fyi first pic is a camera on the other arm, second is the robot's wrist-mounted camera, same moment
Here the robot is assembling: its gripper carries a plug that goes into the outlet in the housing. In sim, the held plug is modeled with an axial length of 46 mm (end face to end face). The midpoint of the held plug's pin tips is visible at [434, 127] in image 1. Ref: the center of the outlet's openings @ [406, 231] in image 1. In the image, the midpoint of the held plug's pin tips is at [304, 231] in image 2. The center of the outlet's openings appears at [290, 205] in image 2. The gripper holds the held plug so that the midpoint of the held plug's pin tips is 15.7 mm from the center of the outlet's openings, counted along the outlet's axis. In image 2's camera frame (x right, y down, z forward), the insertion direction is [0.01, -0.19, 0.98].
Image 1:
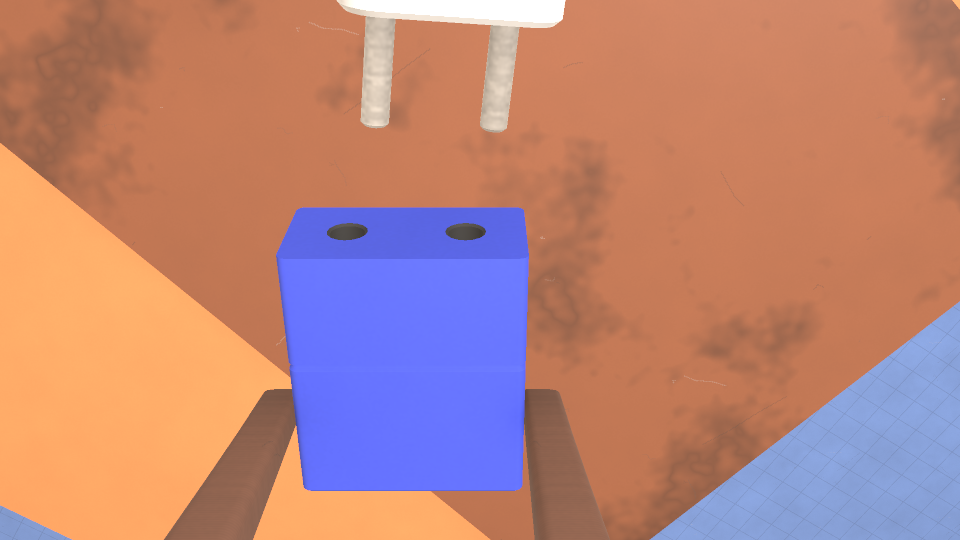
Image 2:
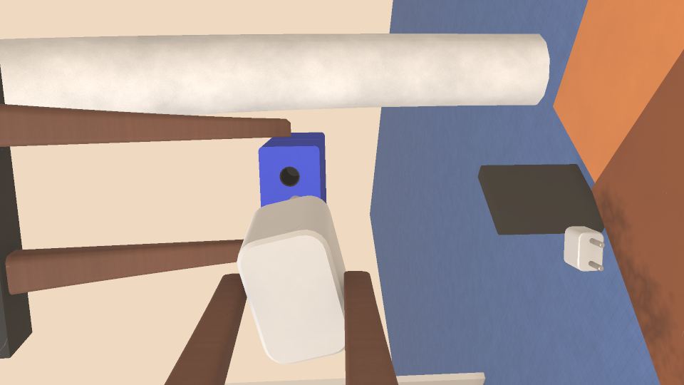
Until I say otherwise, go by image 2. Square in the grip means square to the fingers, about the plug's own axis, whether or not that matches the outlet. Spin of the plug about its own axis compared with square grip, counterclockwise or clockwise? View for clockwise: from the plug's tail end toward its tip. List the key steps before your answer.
Across its tip, its midline runs from [297, 232] to [311, 229]
Square in the fingers, that would run from [297, 231] to [311, 231]
So it's rolled about 13° counterclockwise
=> Counterclockwise

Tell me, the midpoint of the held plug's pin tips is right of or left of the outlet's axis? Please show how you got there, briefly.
Tip at [304, 231], outlet at [290, 205]
Gap along the axis ≈ 15.7 mm
Pushed straight in, it lands at [307, 219]
Its miss has a component of 16.7 px right
Scale that way ≈ 3.08 px/mm
Offset = 16.7 / 3.08 = 5.4 mm
=> Right

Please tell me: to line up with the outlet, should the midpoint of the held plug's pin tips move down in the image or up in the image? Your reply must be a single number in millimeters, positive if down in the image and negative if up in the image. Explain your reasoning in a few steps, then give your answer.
Tip at [304, 231], outlet at [290, 205]
Gap along the axis ≈ 15.7 mm
Pushed straight in, it lands at [307, 219]
Its miss has a component of 13.7 px down in the image
Scale that way ≈ 3.01 px/mm
Offset = 13.7 / 3.01 = 4.6 mm
=> -4.6

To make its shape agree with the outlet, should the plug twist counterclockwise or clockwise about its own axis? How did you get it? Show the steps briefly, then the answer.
Across its tip, its midline runs from [297, 232] to [311, 229]
Matched to the outlet, that would run from [297, 231] to [311, 231]
So it's rolled about 13° counterclockwise
=> Clockwise

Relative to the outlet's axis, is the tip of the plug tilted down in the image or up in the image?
Up

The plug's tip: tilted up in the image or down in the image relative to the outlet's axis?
Up

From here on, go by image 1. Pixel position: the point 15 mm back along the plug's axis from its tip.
[443, 30]

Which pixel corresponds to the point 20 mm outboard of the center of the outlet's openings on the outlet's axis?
[401, 110]

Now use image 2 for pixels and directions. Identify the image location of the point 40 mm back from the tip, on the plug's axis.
[296, 290]

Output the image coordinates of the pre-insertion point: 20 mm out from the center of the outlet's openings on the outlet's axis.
[284, 219]

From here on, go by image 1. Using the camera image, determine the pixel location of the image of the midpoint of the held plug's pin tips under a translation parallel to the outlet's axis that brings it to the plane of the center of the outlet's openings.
[437, 217]
